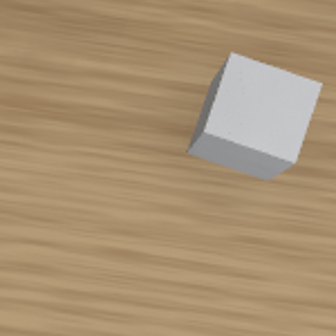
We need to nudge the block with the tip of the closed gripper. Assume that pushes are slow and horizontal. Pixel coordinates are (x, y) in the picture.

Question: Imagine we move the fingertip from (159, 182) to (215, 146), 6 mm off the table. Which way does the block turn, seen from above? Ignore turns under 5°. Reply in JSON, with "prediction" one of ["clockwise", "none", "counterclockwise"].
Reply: {"prediction": "clockwise"}
